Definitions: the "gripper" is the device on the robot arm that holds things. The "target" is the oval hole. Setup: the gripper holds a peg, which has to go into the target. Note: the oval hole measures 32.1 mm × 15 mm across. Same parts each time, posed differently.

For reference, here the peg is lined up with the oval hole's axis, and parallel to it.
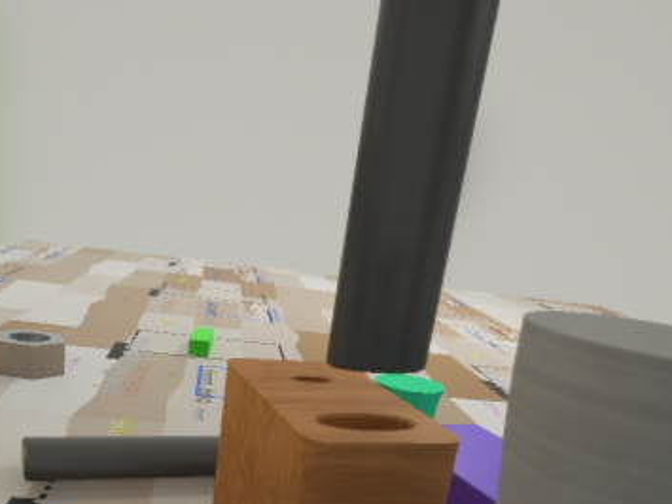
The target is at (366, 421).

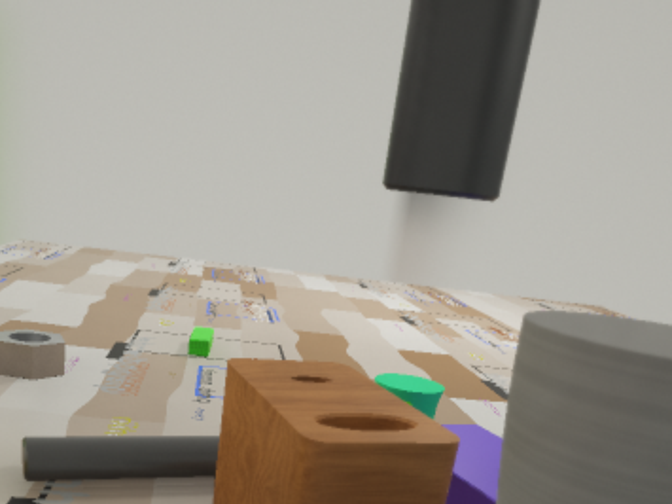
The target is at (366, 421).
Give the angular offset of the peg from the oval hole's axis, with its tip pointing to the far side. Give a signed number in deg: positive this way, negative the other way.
0
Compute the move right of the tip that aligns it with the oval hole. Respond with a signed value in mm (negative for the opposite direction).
-8.6
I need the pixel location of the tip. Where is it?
(440, 195)
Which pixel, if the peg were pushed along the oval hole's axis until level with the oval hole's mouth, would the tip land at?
(393, 442)

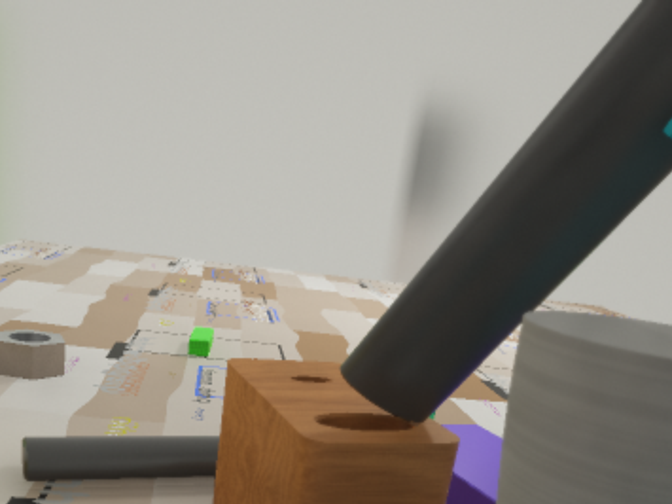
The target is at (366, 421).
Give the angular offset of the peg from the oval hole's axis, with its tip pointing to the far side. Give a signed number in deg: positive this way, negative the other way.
+17
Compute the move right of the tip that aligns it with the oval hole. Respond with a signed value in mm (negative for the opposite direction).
-2.9
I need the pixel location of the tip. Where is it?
(380, 396)
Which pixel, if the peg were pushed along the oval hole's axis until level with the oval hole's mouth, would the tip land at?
(376, 417)
